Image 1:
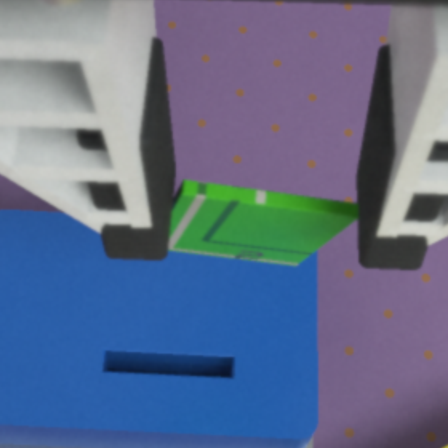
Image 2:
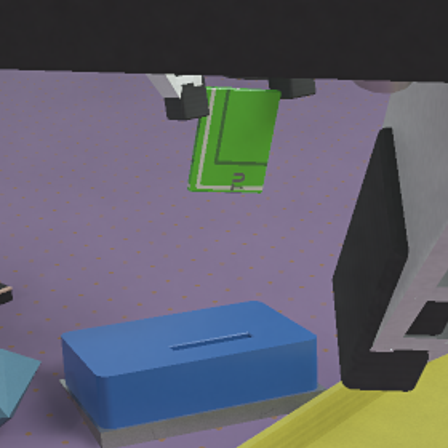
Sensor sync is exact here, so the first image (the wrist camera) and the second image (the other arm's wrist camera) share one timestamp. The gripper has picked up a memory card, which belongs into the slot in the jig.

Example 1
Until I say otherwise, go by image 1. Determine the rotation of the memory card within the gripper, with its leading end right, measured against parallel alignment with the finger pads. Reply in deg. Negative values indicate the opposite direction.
-13

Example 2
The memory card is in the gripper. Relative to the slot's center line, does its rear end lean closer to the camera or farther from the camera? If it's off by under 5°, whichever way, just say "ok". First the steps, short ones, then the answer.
Leading end at (224, 251)
30 mm back along its center line: (269, 202)
If it were straight, that would be at (236, 160)
The difference has a component of 36.5 px closer to the camera
At about 6.54 px/mm, that's 36.5 / 6.54 = 5.6 mm
Its rear end leans asin(5.6 / 30) = 11° that way, so its leading end points farther from the camera
Answer: closer

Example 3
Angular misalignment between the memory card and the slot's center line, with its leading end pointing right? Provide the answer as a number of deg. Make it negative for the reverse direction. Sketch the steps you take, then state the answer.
Leading end at (224, 251)
30 mm back along its center line: (269, 202)
If it were straight, that would be at (236, 160)
The difference has a component of 34.4 px right
At about 7.44 px/mm, that's 34.4 / 7.44 = 4.6 mm
Its rear end leans asin(4.6 / 30) = 9° that way, so its leading end points left
Answer: -9

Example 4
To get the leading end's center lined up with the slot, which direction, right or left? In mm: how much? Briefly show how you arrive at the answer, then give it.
Leading end at (224, 251), slot at (168, 363)
Gap along the axis ≈ 45.5 mm
Pushed straight in, it lands at (212, 342)
Its miss has a component of 42.6 px right
Scale that way ≈ 4.91 px/mm
Offset = 42.6 / 4.91 = 8.7 mm
Answer: 8.7 mm left

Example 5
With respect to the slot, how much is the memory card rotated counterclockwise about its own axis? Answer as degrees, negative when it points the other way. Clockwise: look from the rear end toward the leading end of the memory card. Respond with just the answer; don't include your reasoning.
-1

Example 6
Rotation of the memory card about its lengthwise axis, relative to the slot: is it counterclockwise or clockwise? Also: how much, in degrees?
1° clockwise

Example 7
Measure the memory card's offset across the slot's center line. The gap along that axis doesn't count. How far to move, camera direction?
5.1 mm toward the camera.

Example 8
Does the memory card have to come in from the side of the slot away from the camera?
Yes

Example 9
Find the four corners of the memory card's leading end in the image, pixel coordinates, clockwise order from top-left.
(152, 236), (296, 254), (295, 266), (151, 248)

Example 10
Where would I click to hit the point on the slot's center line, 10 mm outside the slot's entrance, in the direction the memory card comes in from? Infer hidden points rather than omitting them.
(168, 347)

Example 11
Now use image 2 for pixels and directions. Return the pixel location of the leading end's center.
(224, 191)

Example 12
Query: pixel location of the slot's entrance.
(211, 341)

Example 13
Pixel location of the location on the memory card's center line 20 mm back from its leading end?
(235, 128)

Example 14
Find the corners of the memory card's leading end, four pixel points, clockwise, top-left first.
(186, 189), (259, 191), (261, 193), (189, 191)

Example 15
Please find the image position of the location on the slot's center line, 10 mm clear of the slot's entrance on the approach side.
(209, 310)

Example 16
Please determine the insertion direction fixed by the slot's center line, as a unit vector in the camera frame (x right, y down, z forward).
[0.08, 0.96, 0.28]

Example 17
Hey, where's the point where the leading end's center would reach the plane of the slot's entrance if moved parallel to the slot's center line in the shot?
(231, 332)

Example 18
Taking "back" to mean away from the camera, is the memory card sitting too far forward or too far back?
too far back

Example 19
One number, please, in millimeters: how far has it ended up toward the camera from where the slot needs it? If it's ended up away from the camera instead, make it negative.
-7.8 mm
